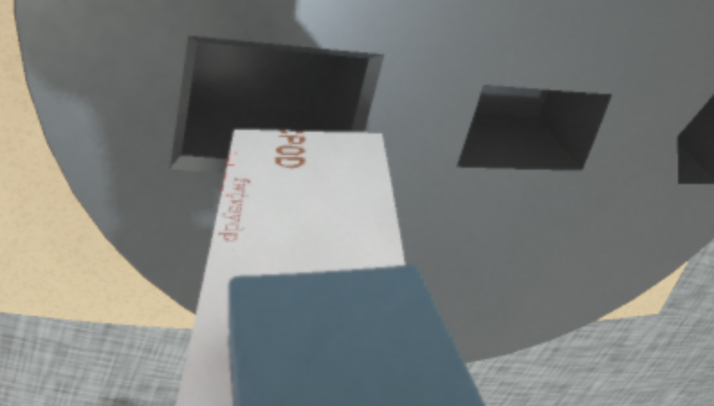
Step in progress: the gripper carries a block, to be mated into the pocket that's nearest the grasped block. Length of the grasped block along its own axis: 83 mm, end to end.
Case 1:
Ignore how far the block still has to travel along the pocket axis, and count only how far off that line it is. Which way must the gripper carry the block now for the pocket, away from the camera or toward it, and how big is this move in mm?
Toward the camera, 12 mm.
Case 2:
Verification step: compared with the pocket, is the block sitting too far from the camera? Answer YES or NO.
YES
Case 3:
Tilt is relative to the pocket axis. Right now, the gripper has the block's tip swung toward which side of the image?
Right
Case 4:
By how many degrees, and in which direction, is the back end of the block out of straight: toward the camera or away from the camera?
7.2°, toward the camera
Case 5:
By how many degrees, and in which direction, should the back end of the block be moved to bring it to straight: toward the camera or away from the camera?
7.2°, away from the camera
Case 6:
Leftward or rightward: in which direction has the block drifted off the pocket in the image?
Rightward
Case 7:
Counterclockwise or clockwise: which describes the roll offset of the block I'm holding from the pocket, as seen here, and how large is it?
Counterclockwise, 9.0°.
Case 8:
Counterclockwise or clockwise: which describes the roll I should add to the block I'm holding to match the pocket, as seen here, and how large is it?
Clockwise, 9.0°.
